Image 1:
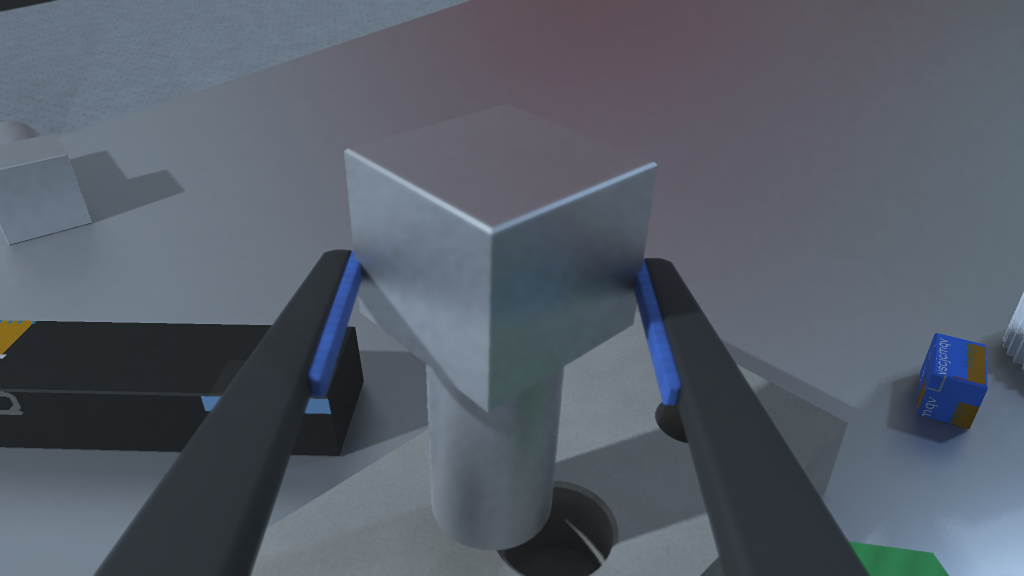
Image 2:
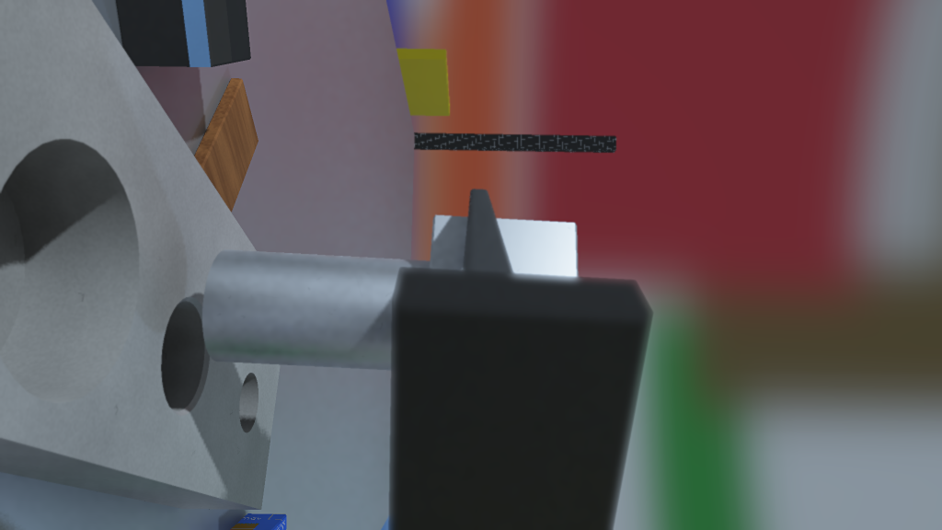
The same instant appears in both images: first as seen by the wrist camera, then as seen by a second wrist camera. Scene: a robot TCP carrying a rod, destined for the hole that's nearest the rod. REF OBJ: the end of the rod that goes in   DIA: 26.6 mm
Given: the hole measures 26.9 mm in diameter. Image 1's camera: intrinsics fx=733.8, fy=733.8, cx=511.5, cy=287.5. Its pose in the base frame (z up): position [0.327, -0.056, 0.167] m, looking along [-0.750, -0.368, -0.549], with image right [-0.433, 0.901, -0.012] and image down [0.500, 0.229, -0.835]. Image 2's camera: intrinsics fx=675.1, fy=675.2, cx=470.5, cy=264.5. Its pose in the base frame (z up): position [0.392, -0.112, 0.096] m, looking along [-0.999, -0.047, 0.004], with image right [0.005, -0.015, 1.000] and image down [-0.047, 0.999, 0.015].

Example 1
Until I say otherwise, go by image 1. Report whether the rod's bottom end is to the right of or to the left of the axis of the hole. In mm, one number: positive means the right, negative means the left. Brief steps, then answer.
Leading end at (491, 499), hole at (554, 529)
Gap along the axis ≈ 10.8 mm
Pushed straight in, it lands at (493, 531)
Its miss has a component of 61.9 px to the left
Scale that way ≈ 4.34 px/mm
Offset = 61.9 / 4.34 = 14.3 mm
Answer: -14.3
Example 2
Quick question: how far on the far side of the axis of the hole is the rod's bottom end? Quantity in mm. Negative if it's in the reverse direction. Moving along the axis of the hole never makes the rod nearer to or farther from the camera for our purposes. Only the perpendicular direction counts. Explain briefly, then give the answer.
Image 1: leading end at (491, 499), hole at (554, 529)
Image 2: leading end at (223, 305), hole at (187, 355)
Let g be the gap along the axis, d the offset away from image 1's camera, and s the offset to the right in image 1
s ≈ -14.3 mm
In image 1 it looks 5.5 mm out along the axis: 0.62 g + 0.78 d + 0.05 s = 5.5
In image 2 it looks 7.0 mm out along the axis: 0.93 g + 0.33 d + 0.19 s = 7.0
Solving: g = 10.6 mm, d = -0.5 mm
Answer: -0.5
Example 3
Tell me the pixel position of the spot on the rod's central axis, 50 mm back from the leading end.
(496, 316)
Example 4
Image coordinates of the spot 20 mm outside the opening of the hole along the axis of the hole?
(556, 468)
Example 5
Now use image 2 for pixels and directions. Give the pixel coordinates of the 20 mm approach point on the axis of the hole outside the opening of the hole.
(268, 356)
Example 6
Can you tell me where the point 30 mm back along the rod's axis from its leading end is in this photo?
(349, 311)
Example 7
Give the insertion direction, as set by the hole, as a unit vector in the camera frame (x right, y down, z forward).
[-1.00, -0.02, 0.00]
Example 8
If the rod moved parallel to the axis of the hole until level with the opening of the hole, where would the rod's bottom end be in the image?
(178, 304)
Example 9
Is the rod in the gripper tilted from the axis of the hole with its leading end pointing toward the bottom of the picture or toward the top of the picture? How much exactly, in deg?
up, 2°
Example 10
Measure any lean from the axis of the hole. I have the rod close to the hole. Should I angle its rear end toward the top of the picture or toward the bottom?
Top
